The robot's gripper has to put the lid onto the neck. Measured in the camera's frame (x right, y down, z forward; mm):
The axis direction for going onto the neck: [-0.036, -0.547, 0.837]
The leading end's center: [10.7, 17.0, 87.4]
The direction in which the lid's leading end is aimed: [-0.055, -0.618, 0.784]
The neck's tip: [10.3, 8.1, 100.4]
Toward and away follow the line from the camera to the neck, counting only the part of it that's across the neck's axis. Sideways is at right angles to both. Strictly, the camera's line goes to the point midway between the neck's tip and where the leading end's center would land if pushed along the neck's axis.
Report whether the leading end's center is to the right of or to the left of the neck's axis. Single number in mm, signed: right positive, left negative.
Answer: 0
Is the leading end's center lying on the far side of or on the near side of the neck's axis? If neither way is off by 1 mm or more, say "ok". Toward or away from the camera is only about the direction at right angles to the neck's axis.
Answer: ok
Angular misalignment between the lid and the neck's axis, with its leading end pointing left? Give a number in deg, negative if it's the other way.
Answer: 0
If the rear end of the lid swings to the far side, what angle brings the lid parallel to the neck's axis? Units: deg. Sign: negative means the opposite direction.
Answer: -5
